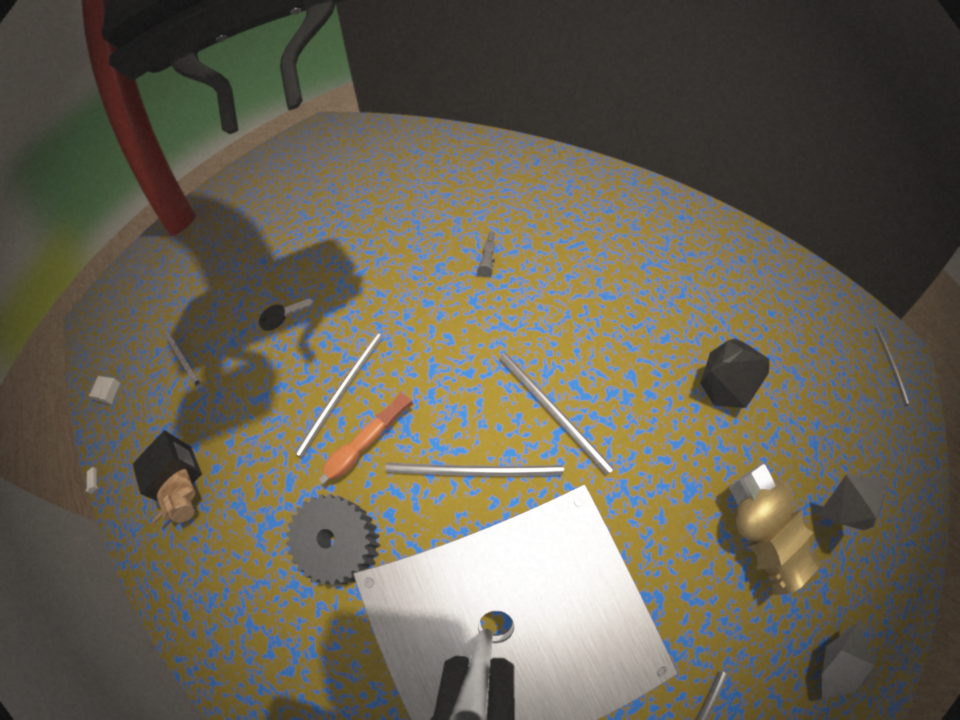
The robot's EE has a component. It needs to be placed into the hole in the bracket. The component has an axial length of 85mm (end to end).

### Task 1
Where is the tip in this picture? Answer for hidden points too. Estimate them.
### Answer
(486, 634)
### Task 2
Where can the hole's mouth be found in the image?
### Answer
(496, 627)
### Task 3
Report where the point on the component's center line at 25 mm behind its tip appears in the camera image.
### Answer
(483, 647)
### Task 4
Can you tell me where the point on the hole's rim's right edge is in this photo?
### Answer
(514, 626)
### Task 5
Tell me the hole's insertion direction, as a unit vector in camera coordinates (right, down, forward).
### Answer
[0.06, 0.54, 0.84]
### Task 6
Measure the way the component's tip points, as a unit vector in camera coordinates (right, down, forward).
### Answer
[0.06, 0.54, 0.84]
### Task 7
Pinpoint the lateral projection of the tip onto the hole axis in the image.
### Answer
(496, 627)
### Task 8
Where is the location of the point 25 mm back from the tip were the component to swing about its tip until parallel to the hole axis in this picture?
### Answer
(483, 647)
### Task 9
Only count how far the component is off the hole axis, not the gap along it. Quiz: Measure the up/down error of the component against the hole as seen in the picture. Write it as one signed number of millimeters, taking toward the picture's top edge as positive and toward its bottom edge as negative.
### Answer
-3.0 mm
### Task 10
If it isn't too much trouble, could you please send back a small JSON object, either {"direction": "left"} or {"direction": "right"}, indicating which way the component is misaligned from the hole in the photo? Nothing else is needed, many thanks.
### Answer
{"direction": "left"}
